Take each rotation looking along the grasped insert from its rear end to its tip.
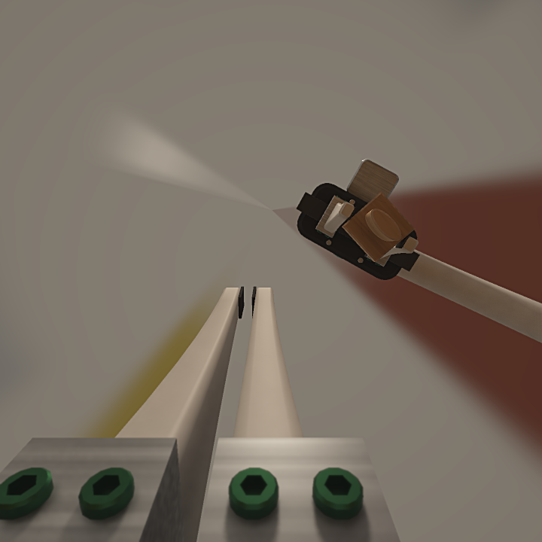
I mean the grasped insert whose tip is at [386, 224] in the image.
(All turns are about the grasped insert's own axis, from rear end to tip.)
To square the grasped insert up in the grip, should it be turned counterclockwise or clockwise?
clockwise
